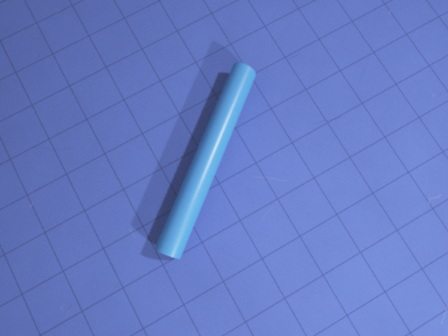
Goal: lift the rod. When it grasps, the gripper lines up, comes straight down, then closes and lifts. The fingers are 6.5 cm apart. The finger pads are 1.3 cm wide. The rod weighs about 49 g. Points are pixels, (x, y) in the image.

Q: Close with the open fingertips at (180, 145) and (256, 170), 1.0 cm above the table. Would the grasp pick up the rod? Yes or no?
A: Yes
